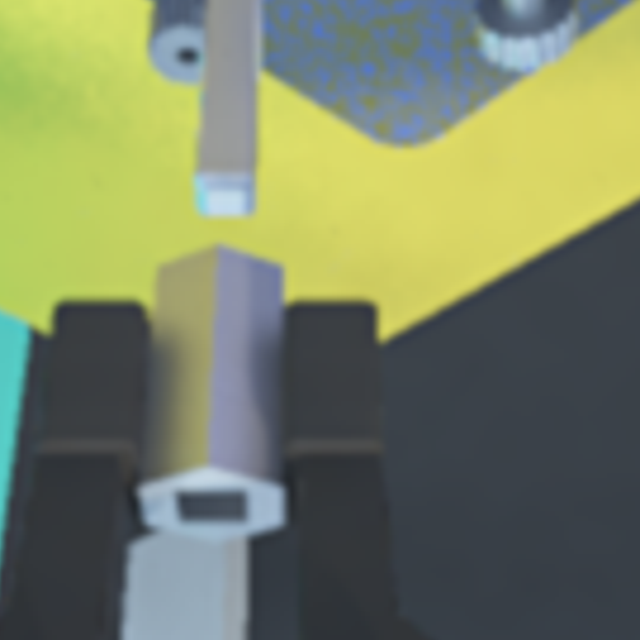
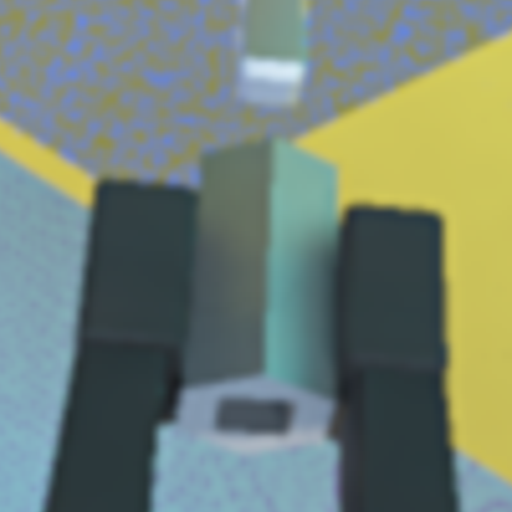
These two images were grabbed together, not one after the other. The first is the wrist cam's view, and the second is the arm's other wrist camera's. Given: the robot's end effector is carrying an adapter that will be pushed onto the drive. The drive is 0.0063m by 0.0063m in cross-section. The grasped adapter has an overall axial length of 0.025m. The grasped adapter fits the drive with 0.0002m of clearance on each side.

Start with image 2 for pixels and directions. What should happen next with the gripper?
It's lined up and straight, so slide it straight on.
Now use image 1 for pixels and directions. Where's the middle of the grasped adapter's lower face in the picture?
(221, 285)
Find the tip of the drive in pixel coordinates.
(225, 202)
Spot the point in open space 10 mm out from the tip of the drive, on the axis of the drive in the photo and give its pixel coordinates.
(222, 277)
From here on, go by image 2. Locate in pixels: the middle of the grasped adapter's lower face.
(265, 180)
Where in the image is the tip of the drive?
(269, 91)
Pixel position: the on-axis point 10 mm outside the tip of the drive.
(265, 171)
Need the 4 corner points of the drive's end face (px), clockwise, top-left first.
(245, 71), (298, 77), (291, 110), (240, 104)
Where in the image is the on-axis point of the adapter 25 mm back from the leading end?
(254, 414)
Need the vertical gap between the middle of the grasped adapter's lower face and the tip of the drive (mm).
11.0 mm
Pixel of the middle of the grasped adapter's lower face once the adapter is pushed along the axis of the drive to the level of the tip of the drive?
(269, 91)
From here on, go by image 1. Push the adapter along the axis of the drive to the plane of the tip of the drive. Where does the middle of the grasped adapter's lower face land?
(225, 202)
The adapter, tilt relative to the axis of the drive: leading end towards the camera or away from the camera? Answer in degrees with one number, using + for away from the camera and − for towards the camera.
0
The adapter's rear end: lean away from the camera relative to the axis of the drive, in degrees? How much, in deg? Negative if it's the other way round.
0
